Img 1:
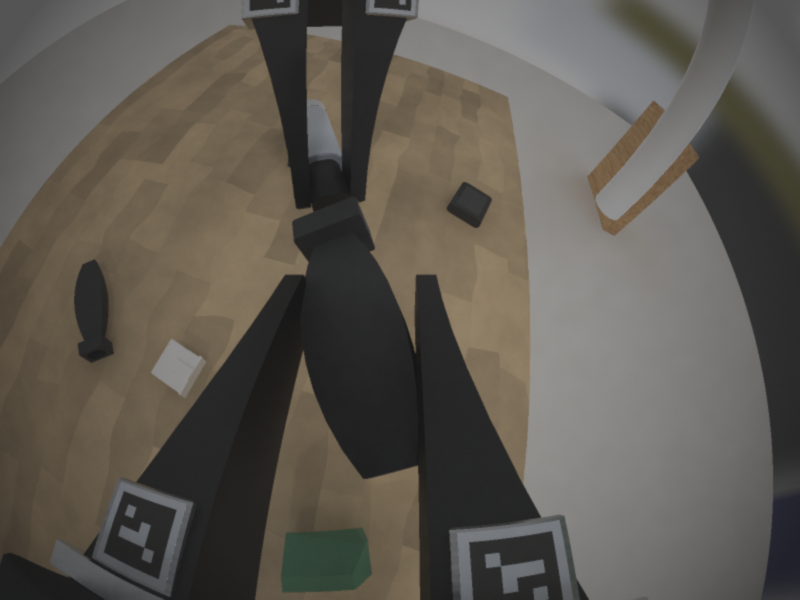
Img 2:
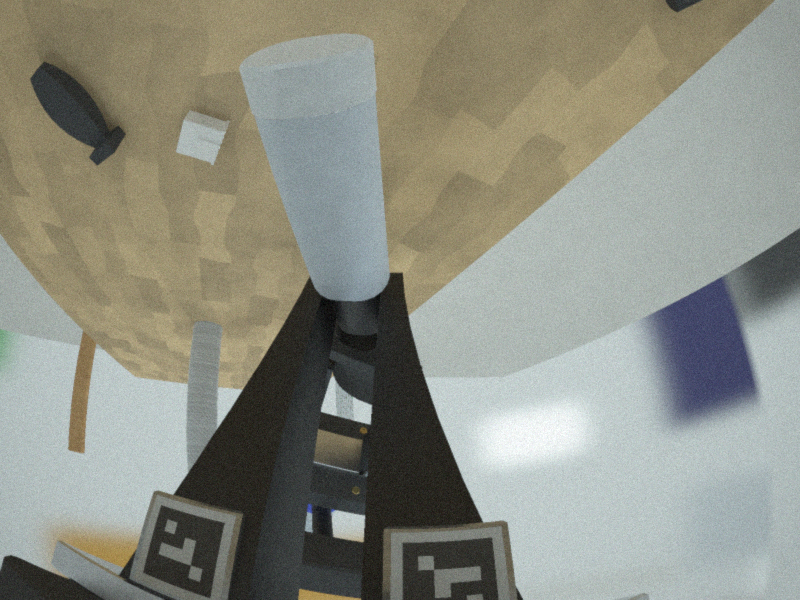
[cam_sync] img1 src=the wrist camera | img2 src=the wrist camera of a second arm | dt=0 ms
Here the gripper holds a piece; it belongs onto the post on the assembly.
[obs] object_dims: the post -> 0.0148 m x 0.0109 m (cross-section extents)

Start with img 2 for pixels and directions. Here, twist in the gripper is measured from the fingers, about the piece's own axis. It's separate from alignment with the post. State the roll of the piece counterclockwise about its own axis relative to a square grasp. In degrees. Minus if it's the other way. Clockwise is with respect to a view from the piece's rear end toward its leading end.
12

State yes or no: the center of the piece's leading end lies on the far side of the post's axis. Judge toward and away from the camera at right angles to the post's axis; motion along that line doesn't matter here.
yes

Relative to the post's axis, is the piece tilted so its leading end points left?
no

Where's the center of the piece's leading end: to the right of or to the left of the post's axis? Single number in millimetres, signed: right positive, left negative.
-2

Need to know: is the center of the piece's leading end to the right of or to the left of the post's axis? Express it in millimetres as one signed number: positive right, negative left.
-2

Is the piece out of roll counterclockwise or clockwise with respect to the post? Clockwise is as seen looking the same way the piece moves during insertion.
counterclockwise

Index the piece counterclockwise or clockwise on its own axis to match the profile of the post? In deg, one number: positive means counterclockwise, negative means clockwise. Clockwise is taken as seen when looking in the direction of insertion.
-17
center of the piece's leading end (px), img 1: (332, 226)
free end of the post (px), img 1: (332, 205)
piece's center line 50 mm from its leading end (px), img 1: (362, 358)
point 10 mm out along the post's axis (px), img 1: (337, 224)
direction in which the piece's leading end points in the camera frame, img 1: [-0.27, -0.82, 0.50]
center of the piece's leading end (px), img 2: (359, 333)
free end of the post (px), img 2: (361, 319)
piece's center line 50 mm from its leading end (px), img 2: (367, 381)
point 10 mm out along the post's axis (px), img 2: (365, 333)
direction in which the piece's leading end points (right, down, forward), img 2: [0.03, -0.54, -0.84]
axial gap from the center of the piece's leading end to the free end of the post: 10 mm
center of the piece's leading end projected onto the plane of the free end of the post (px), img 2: (355, 318)
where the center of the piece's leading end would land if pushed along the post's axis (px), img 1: (327, 207)
